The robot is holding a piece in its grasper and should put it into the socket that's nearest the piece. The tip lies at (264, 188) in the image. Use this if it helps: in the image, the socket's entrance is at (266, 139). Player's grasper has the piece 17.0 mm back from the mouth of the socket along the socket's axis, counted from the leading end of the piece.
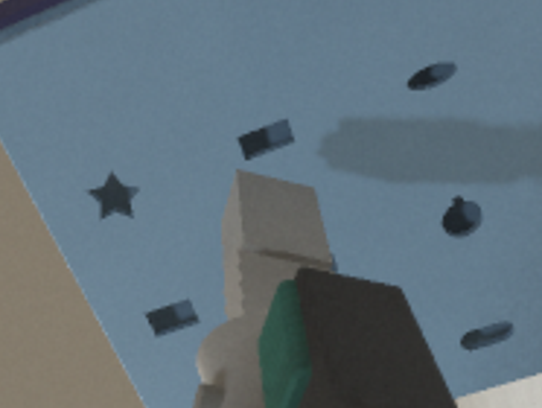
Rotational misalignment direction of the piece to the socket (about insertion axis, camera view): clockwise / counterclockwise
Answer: clockwise
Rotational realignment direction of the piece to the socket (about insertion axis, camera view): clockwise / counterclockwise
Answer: counterclockwise
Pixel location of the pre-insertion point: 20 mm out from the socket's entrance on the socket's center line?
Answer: (275, 190)
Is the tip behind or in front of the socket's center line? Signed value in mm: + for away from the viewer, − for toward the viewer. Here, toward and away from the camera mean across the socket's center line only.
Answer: 0.8
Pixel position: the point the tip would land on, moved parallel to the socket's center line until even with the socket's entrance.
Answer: (257, 145)
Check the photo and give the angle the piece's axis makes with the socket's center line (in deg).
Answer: 2.4°
